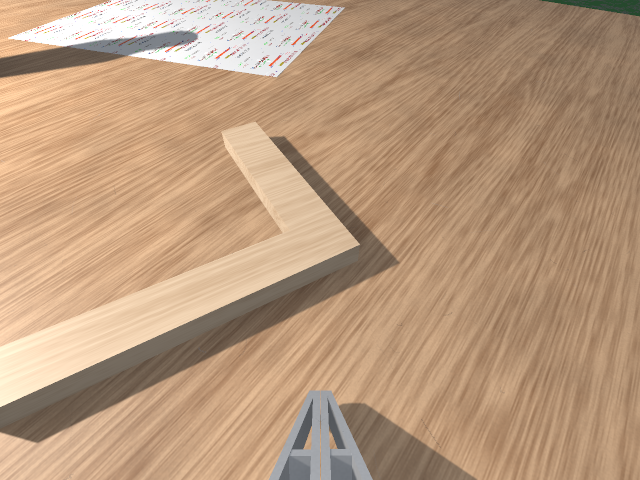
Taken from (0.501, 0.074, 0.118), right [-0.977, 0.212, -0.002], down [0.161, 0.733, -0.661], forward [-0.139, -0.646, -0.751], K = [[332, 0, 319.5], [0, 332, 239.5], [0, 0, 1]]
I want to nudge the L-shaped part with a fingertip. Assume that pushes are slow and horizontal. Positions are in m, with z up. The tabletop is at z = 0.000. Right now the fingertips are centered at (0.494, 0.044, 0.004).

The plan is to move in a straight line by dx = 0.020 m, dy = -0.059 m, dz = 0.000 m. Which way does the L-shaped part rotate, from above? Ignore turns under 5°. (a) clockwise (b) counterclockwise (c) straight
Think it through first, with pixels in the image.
The push goes from (320, 402) to (243, 268).
In the image, it goes mostly up.
The center of mass is at (232, 239).
The push's line passes through the center of mass.
Pushing up, through the center of mass, slides it with almost no turn.
Answer: c
